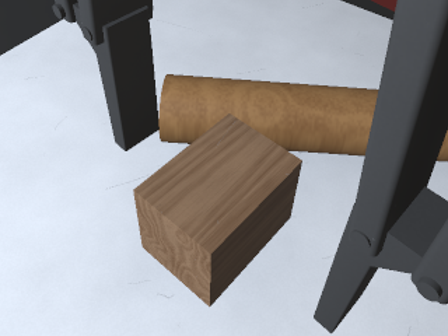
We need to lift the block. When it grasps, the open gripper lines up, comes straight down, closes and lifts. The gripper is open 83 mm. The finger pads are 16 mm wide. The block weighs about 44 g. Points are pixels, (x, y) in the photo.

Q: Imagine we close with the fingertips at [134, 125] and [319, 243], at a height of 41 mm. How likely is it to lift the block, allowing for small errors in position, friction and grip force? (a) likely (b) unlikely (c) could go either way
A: b
